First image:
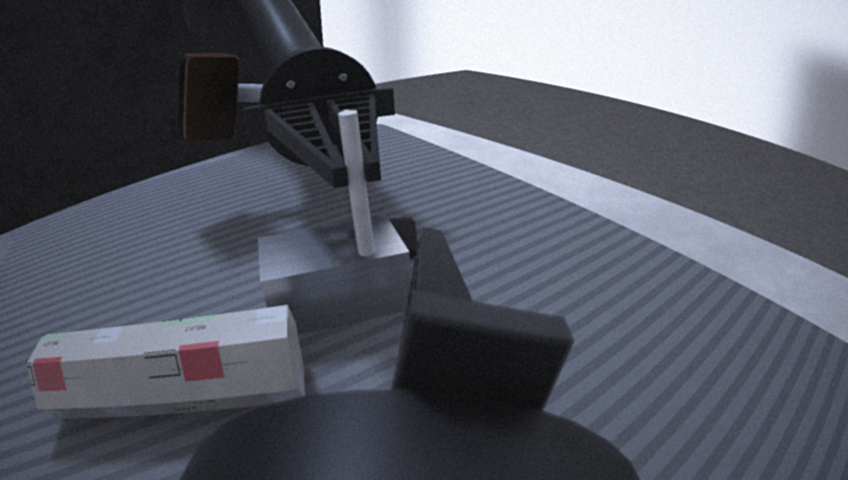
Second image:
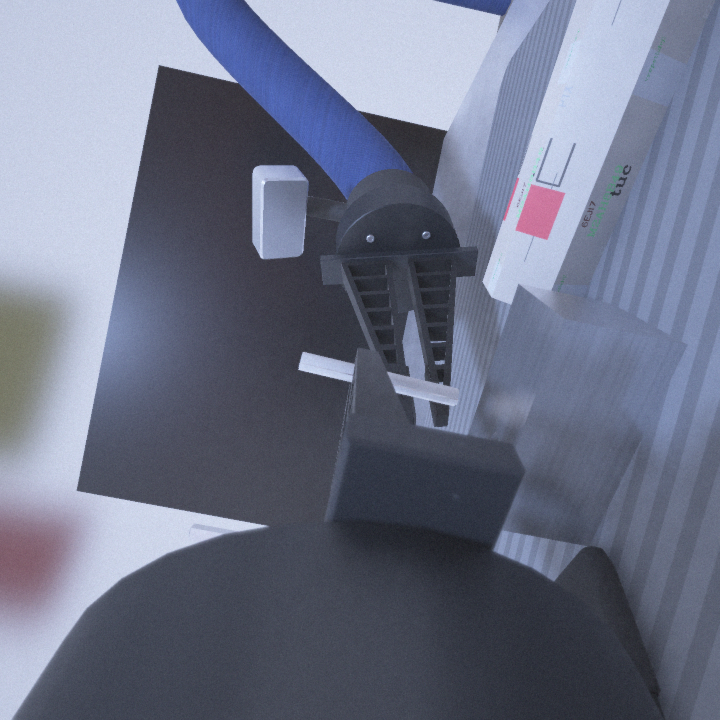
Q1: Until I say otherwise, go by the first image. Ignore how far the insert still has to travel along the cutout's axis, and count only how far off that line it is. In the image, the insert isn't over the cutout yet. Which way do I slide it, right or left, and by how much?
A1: Left, 5.0 mm

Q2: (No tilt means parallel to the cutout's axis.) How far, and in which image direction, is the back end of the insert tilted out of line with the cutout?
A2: 2.0° to the left

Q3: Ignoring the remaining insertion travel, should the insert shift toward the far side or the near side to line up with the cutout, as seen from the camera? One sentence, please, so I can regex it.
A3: It should shift toward the far side.

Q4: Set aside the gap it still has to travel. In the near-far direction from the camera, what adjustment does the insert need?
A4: Move it farther from the camera.

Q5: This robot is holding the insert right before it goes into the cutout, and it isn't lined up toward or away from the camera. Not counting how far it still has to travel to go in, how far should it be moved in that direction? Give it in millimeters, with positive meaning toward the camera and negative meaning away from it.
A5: -31.6 mm
